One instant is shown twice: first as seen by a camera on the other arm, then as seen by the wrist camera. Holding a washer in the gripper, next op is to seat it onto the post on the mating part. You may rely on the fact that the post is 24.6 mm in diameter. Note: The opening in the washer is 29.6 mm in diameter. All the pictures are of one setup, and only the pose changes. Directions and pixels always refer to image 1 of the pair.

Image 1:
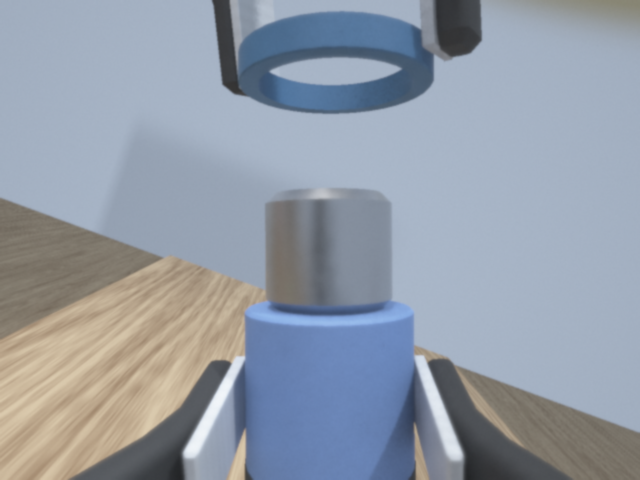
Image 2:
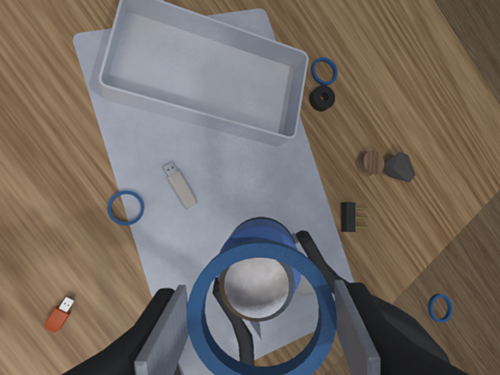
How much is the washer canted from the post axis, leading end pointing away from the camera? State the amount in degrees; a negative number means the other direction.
0.0
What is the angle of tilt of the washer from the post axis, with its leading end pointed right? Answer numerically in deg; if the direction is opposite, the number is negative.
-0.1
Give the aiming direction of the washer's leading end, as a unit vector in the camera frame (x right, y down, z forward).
[0.01, 1.00, 0.00]

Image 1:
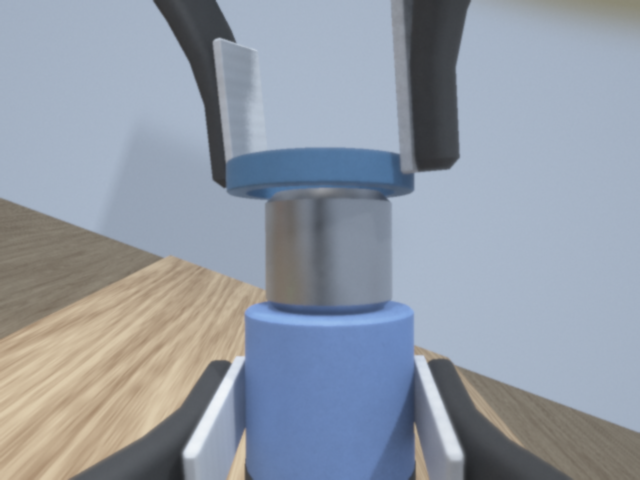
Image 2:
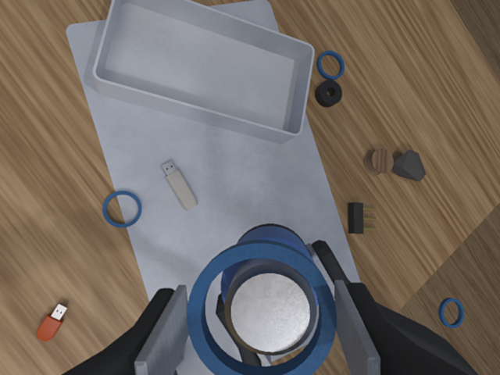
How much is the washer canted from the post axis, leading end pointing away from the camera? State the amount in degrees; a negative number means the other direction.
0.0
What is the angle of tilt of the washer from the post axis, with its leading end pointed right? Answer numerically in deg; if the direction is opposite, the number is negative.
+0.1
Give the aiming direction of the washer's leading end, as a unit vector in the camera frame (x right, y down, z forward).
[0.01, 1.00, 0.00]

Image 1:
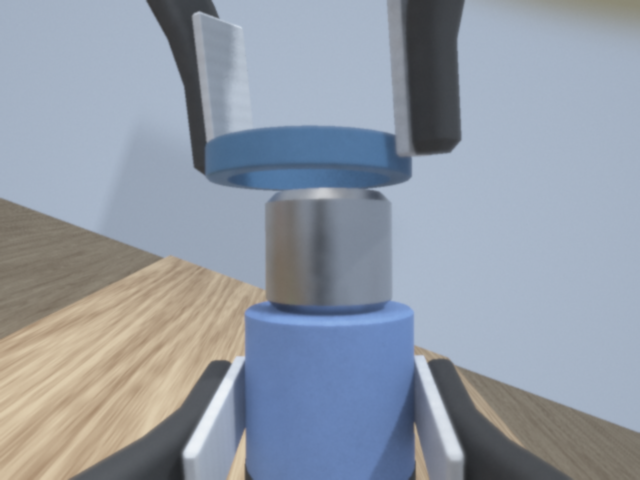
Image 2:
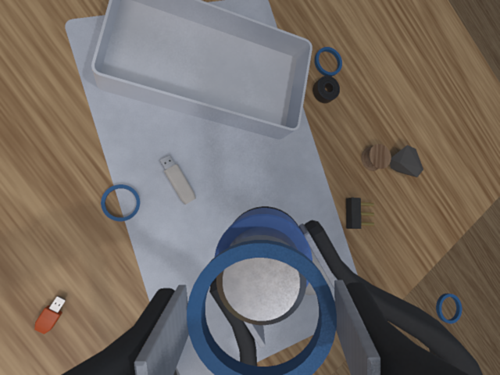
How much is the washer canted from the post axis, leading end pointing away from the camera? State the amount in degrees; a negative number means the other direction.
0.0
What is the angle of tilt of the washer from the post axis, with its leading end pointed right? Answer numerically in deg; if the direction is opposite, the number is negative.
0.0
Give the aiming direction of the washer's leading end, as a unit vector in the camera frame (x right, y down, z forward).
[0.01, 1.00, 0.00]

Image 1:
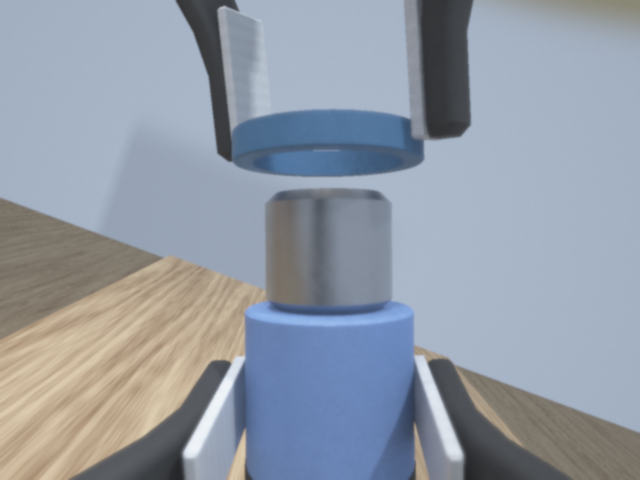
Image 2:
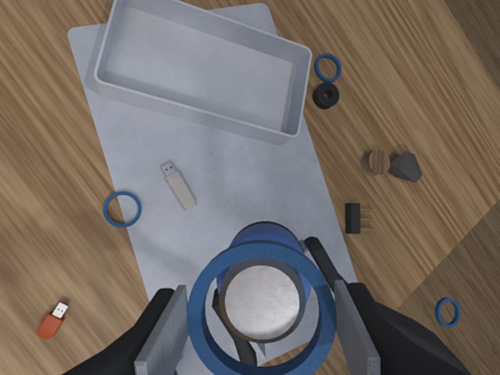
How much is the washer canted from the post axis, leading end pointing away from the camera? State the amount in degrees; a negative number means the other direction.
0.0
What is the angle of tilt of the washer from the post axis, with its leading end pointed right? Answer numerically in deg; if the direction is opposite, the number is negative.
0.0
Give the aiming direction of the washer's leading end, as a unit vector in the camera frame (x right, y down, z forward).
[0.01, 1.00, 0.00]

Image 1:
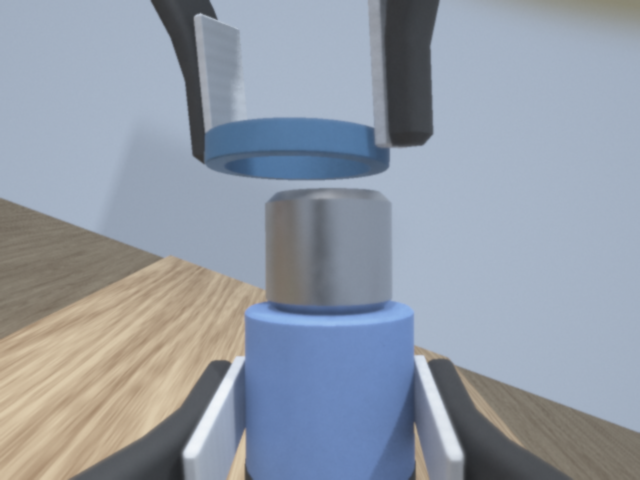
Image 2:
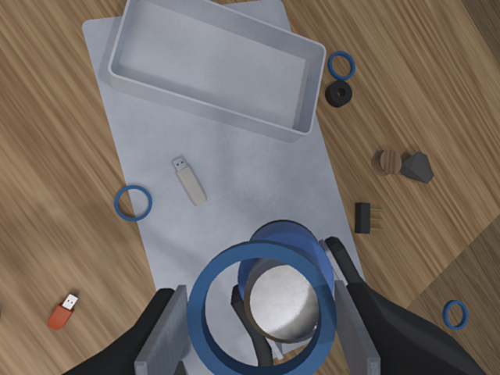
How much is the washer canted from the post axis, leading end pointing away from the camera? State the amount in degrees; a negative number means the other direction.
0.0
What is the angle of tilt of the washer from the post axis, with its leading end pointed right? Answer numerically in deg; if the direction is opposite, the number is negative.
-0.9
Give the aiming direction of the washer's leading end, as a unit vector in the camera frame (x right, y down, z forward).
[-0.01, 1.00, 0.00]

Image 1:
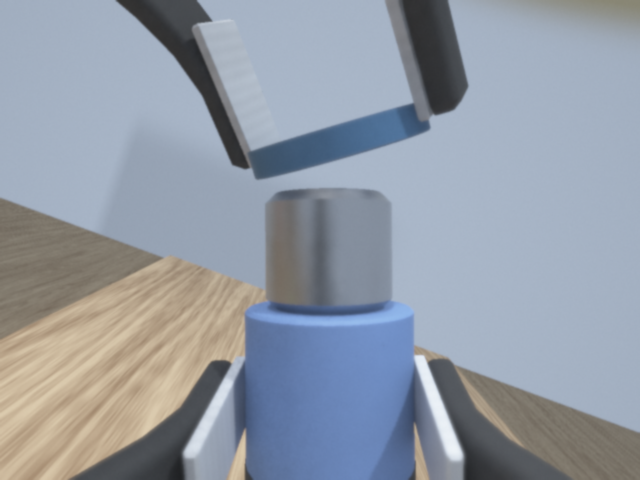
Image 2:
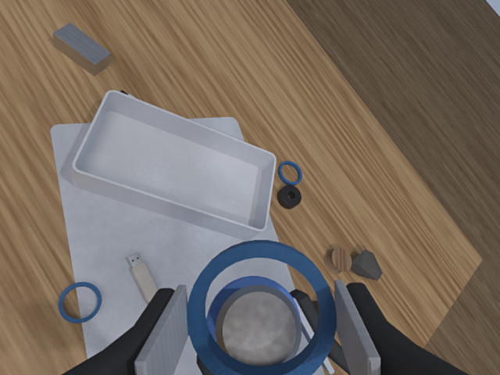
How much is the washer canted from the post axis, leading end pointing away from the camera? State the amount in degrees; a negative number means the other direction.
+12.6
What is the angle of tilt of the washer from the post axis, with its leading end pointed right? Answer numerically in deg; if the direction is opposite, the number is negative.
+15.1
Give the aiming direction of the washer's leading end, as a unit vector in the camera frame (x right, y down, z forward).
[0.28, 0.94, 0.20]
